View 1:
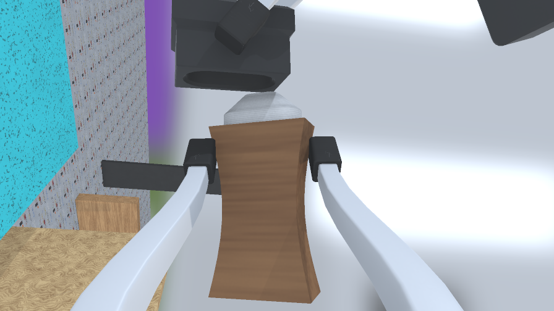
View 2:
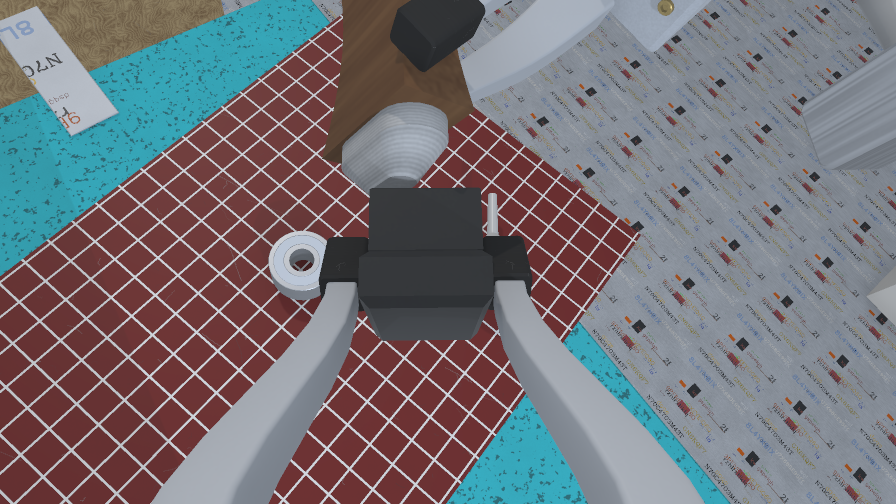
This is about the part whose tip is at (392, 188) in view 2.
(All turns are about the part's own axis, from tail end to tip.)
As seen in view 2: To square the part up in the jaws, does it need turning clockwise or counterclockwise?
Counterclockwise
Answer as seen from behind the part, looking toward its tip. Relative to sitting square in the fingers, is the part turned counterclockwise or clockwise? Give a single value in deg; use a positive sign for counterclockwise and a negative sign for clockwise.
19
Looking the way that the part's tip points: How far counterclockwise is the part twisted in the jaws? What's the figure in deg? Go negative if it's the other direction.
19
